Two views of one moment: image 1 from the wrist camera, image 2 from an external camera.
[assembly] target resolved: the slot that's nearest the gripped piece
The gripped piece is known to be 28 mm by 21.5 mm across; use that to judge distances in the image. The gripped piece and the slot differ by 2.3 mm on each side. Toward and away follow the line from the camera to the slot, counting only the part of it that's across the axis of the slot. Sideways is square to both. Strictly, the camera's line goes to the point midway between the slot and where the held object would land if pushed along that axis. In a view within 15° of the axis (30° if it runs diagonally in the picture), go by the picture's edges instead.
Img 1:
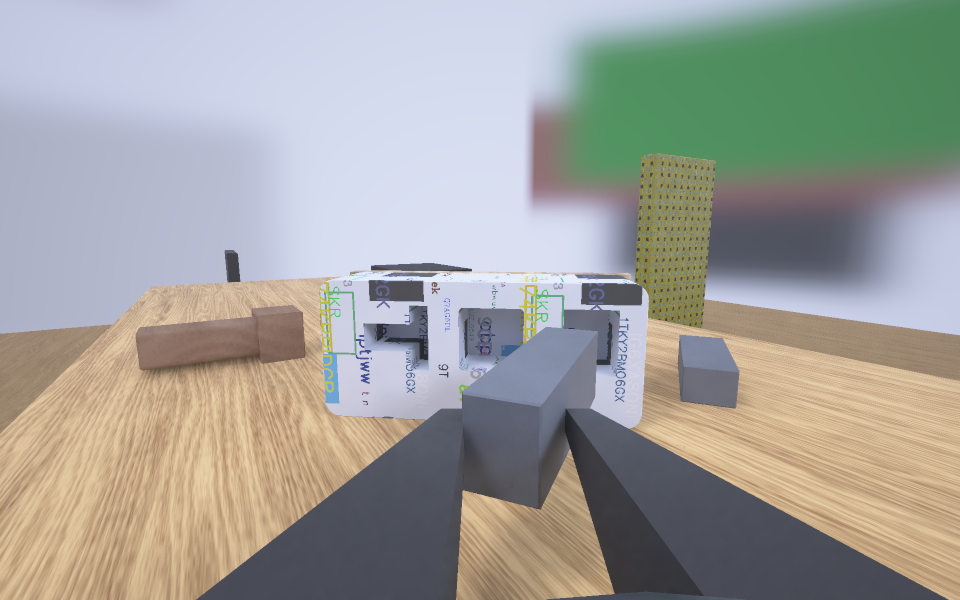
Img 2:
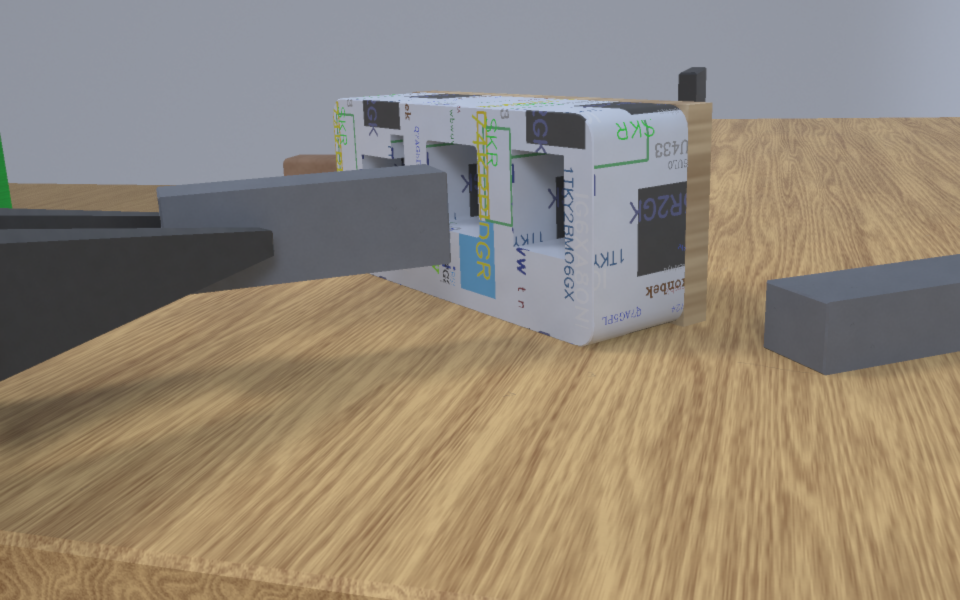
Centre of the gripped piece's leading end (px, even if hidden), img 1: (570, 361)
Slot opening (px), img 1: (590, 343)
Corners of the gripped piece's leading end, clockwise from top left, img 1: (547, 327), (596, 332), (594, 395), (546, 388)
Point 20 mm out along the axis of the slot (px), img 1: (596, 354)
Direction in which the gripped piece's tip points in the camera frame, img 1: [0.40, -0.16, 0.90]
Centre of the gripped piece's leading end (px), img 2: (439, 212)
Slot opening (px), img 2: (537, 203)
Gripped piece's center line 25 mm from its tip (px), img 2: (360, 220)
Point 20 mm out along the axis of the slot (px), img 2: (487, 211)
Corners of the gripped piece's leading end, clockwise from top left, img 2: (427, 165), (446, 173), (451, 261), (432, 248)
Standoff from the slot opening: 30.0 mm
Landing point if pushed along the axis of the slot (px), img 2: (514, 200)
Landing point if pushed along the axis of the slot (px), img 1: (565, 343)

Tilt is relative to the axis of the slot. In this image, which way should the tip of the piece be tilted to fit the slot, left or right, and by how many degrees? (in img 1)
Left, 16 degrees

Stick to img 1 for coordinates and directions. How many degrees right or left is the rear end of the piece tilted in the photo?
16° left.

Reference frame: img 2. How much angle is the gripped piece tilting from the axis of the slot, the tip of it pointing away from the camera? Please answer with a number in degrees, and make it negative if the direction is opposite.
-17

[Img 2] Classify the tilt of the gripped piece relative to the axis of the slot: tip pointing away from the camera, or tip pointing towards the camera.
Towards
